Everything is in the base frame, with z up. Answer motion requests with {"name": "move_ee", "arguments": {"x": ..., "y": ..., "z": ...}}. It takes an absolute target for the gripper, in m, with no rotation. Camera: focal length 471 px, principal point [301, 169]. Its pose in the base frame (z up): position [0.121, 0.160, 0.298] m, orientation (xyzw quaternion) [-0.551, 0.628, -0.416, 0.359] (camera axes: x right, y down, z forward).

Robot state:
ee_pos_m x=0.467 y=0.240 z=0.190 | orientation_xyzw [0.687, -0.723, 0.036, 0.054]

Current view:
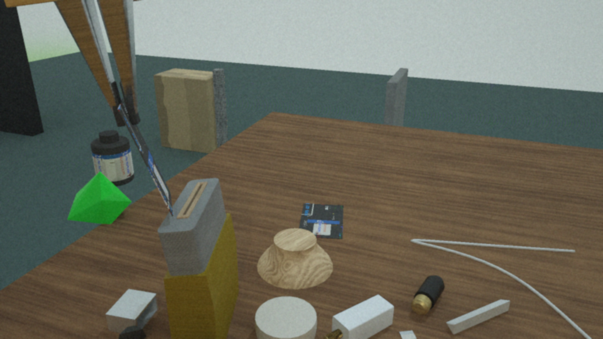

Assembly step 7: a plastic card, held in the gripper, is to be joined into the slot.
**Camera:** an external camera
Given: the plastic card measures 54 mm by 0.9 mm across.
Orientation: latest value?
[0.687, -0.723, 0.036, 0.054]
